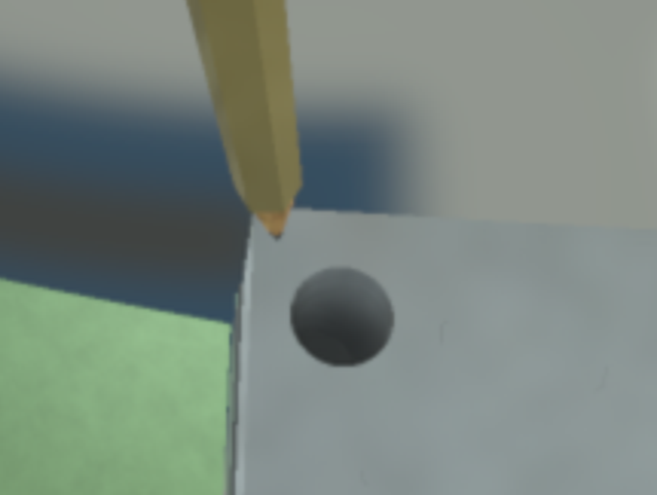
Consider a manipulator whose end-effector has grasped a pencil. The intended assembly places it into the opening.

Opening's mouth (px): (342,316)
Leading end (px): (277,238)
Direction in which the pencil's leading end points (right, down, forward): [0.02, 0.39, 0.92]
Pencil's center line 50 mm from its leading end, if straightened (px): (325,18)
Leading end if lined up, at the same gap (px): (343,312)
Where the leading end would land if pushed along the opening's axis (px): (276,242)
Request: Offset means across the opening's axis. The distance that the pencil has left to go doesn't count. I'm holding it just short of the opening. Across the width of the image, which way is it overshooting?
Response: To the left.
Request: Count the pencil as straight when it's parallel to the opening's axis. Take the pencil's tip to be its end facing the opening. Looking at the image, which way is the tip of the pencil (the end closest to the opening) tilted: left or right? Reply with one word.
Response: right
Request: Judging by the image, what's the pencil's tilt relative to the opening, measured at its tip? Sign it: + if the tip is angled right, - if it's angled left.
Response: 7°
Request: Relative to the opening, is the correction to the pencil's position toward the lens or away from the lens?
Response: Toward the lens
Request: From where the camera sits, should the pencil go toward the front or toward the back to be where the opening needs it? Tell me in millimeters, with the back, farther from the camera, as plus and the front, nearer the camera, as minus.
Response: -7.2 mm
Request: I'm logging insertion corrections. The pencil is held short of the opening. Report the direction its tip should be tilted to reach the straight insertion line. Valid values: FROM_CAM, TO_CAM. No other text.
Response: TO_CAM
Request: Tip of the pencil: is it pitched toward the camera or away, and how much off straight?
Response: Away, 5°
